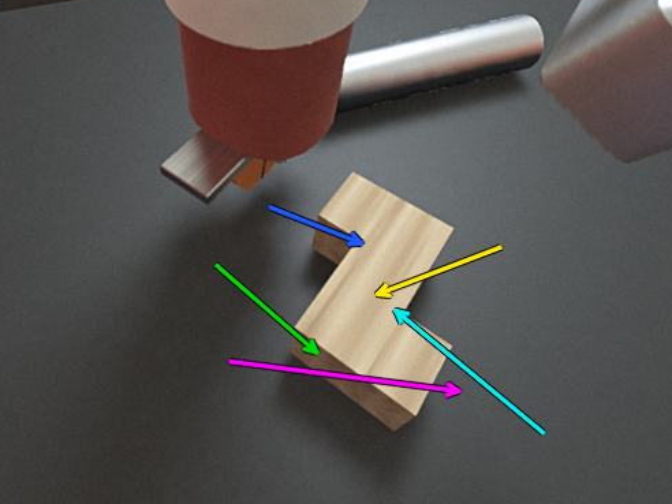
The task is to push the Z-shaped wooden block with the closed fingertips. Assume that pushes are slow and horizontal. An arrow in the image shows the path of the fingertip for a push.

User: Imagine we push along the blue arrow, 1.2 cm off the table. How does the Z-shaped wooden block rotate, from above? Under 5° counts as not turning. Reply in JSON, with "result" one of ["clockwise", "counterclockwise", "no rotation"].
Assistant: {"result": "clockwise"}
